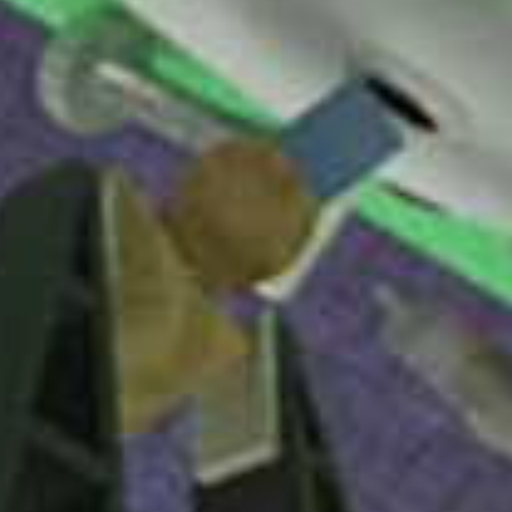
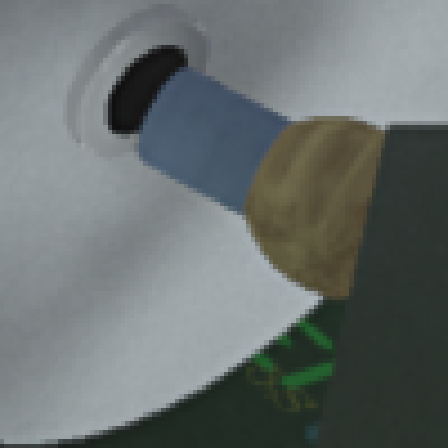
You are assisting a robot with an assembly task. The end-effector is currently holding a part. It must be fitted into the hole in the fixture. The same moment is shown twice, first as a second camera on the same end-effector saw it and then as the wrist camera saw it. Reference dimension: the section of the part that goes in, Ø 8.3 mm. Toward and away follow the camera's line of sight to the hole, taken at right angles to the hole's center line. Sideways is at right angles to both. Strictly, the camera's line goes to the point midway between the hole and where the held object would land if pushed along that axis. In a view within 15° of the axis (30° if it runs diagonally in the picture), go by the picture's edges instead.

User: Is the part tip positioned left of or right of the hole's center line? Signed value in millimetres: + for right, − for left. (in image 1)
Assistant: -1.1
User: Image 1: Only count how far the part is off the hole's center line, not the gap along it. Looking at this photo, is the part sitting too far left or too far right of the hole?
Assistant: It's sitting too far left.
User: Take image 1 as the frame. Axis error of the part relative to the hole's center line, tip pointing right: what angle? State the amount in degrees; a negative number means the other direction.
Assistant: 18
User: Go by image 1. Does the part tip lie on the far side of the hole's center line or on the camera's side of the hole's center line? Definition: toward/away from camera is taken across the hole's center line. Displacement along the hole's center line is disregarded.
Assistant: Camera's side
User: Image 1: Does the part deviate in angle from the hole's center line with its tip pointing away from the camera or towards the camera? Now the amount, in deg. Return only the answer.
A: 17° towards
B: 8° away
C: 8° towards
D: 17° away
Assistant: C
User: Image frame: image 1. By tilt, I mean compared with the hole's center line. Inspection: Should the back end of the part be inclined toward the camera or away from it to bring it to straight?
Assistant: The back end should be inclined 8° toward the camera.
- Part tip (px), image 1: [380, 111]
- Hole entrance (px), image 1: [399, 104]
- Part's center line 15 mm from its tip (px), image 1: [246, 208]
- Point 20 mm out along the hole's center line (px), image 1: [274, 281]
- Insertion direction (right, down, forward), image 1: [0.58, -0.80, 0.13]
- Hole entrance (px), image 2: [146, 90]
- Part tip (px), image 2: [164, 113]
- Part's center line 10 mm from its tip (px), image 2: [275, 173]
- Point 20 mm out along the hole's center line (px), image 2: [323, 242]
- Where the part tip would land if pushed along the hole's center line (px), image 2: [149, 101]
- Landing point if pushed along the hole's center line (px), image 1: [391, 95]
